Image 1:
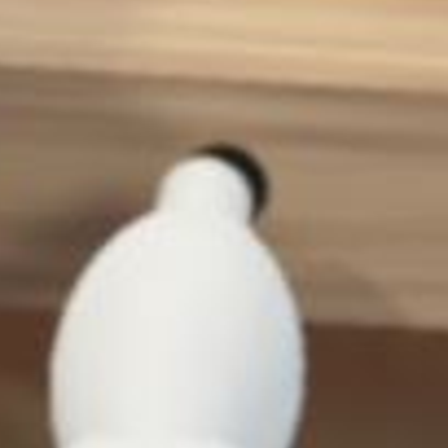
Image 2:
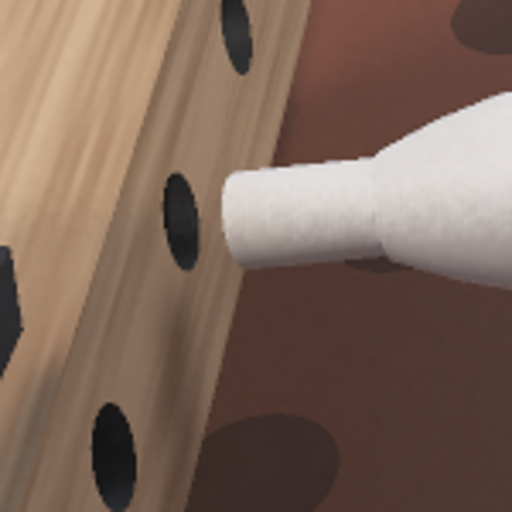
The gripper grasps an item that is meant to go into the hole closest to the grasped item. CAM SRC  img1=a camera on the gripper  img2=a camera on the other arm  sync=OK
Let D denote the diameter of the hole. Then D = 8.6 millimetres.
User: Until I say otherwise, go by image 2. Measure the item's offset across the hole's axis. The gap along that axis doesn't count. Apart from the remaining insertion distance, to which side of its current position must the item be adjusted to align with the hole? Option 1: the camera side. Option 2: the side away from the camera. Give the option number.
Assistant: 2
